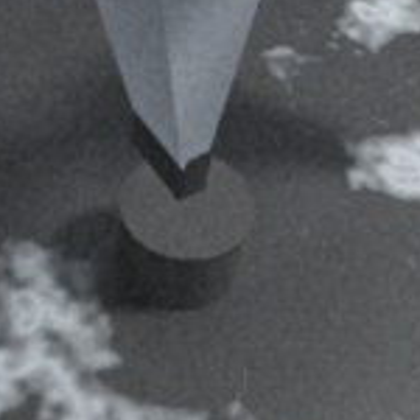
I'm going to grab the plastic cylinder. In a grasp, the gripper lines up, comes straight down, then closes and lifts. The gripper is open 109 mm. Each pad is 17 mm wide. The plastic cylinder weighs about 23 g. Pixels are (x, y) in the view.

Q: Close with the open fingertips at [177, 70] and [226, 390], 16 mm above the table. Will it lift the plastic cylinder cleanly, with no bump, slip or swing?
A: Yes.
